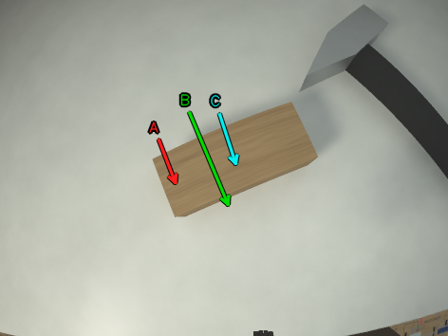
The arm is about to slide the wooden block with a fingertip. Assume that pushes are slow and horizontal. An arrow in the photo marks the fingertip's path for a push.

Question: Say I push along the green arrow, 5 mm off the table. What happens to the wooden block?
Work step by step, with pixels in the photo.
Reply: The push goes from [189, 112] to [228, 204].
In the photo, it goes mostly down.
The center of mass is at [235, 160].
The push's line passes left of the center of mass.
Pushing down, left of the center of mass, turns it counterclockwise.
Answer: It slides, and turns counterclockwise by about 55° (seen from above).
